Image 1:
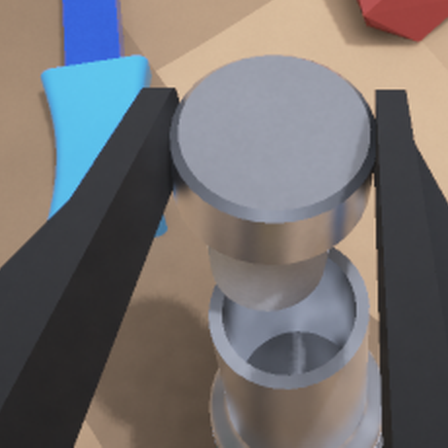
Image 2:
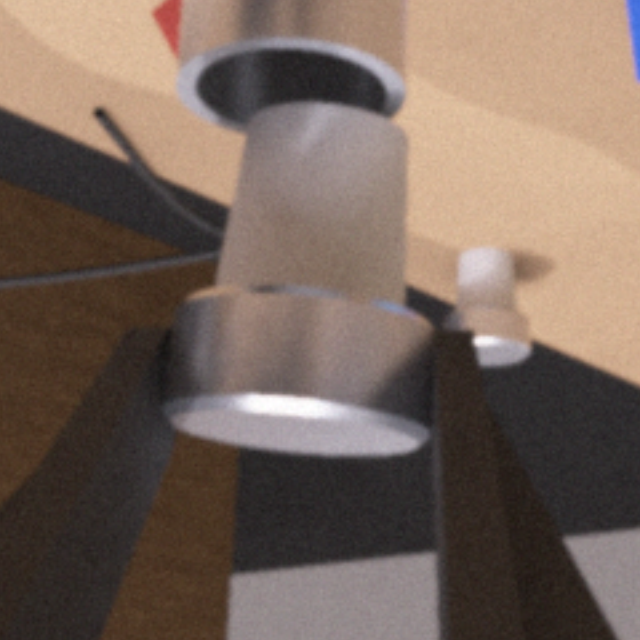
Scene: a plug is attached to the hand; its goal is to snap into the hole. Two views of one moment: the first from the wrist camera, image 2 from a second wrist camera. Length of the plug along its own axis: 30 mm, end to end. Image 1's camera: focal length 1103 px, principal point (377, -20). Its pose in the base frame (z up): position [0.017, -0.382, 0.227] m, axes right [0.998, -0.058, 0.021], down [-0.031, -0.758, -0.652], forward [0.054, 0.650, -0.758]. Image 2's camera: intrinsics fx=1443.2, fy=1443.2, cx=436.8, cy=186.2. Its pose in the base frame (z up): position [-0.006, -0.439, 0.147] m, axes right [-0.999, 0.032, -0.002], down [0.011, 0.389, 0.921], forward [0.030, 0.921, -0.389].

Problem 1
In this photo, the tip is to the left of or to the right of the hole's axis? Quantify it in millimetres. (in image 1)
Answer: Left, 2.1 mm
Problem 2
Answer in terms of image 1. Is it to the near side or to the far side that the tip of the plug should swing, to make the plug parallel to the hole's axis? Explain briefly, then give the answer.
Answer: Tip at (268, 258)
20 mm back along its center line: (272, 174)
If it were straight, that would be at (259, 184)
The difference has a component of 8.0 px to the far side
At about 6.99 px/mm, that's 8.0 / 6.99 = 1.1 mm
Its back end leans asin(1.1 / 20) = 3° that way, so its tip points to the near side
Final answer: Far side
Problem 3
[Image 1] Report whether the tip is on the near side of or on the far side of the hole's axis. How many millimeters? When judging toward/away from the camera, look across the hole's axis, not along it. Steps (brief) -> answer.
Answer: Image 1: tip at (268, 258), hole at (289, 308)
Image 2: tip at (328, 134), hole at (291, 93)
Let g be the gap along the axis, d the offset away from image 1's camera, and s the offset to the right in image 1
s ≈ -2.1 mm
In image 1 it looks 7.0 mm out along the axis: 0.41 g + 0.91 d + 0.02 s = 7.0
In image 2 it looks 3.8 mm out along the axis: 0.9 g + 0.43 d + 0.11 s = 3.8
Solving: g = 1.0 mm, d = 7.3 mm
Final answer: Far side, 7.3 mm
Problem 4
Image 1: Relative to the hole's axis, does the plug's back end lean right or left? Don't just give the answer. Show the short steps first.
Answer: Tip at (268, 258)
20 mm back along its center line: (272, 174)
If it were straight, that would be at (259, 184)
The difference has a component of 14.1 px right
At about 8.07 px/mm, that's 14.1 / 8.07 = 1.7 mm
Its back end leans asin(1.7 / 20) = 5° that way, so its tip points left
Final answer: Right
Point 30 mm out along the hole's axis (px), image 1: (279, 196)
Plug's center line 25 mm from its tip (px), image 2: (300, 384)
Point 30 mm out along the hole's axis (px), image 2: (277, 404)
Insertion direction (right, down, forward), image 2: [0.00, -0.92, 0.39]
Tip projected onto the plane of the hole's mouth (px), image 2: (329, 125)
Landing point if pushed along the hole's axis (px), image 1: (268, 261)
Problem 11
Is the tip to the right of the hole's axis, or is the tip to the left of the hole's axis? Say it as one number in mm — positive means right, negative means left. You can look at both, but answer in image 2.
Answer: +3.7
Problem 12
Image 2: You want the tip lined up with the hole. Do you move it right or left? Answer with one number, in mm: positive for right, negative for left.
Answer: -3.7
